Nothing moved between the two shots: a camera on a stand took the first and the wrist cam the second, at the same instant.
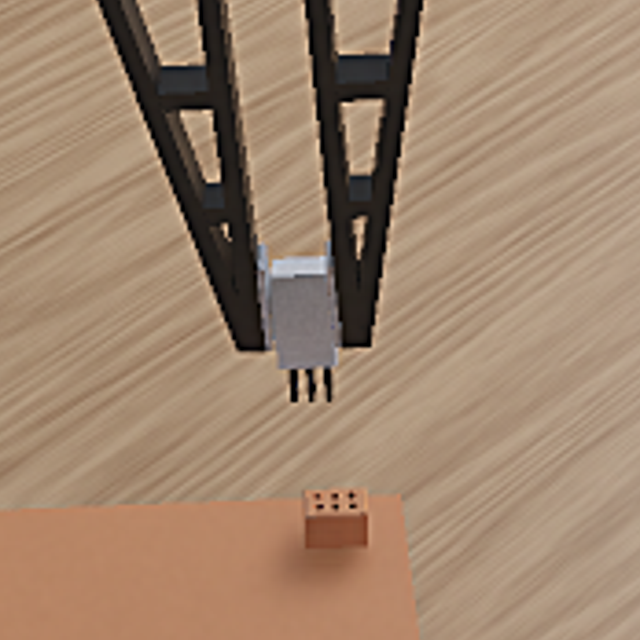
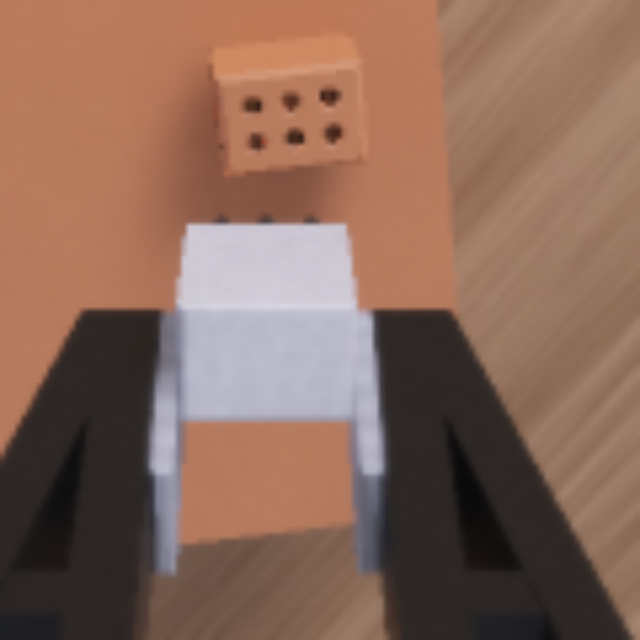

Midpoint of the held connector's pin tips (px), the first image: (312,396)
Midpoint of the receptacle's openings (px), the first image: (335,501)
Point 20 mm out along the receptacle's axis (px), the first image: (334,395)
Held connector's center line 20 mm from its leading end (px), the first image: (301,276)
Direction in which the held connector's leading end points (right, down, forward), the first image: [0.11, 0.87, 0.48]
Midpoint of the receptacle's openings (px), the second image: (293,121)
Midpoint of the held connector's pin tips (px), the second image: (266,246)
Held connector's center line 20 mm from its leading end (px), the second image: (266,354)
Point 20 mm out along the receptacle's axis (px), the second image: (323,234)
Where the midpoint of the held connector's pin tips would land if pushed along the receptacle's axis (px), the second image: (243,131)
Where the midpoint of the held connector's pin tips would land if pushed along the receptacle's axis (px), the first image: (313,503)
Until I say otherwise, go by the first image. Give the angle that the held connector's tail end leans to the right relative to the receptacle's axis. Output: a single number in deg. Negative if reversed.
-4
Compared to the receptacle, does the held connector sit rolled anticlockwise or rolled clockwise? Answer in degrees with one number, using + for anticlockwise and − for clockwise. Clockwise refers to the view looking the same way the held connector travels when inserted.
-6
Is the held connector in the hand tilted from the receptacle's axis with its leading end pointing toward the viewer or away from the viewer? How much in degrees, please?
Toward, 7°
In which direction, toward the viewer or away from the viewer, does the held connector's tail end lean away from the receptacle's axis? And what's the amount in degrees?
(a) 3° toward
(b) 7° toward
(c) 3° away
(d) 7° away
d
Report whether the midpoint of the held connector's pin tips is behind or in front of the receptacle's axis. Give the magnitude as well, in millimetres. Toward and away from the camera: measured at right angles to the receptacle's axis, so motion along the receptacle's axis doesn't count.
In front, 0.4 mm
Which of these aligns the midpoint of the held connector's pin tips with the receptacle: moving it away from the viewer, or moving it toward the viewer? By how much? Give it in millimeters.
Away, 0.4 mm
